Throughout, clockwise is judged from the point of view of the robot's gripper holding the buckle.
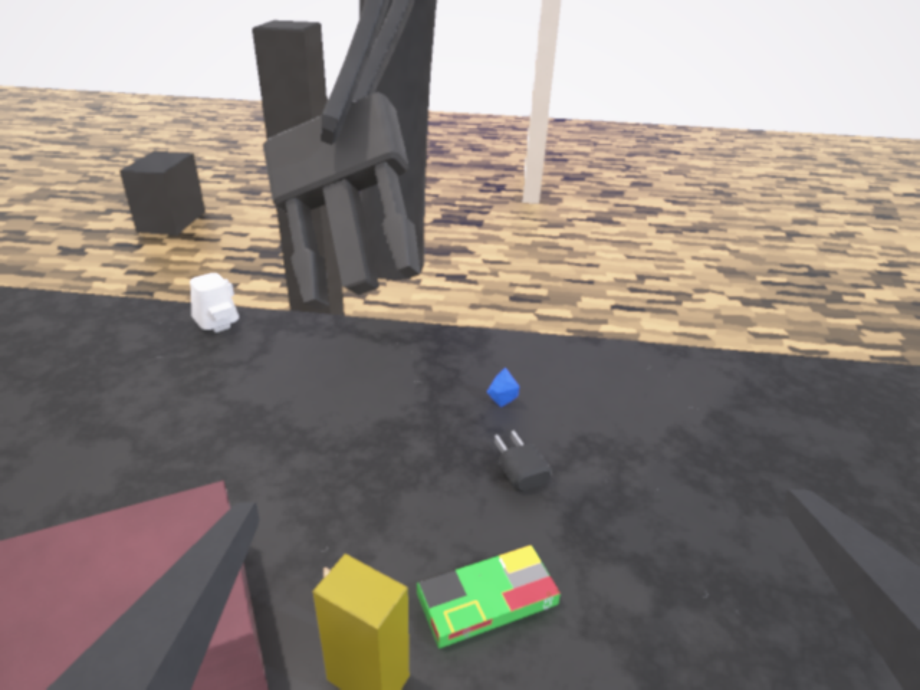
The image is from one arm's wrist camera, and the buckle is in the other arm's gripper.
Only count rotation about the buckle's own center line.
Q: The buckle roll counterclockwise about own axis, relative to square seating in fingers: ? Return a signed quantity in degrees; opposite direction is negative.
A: -32
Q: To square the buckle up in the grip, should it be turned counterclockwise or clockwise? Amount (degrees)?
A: Counterclockwise, 32°
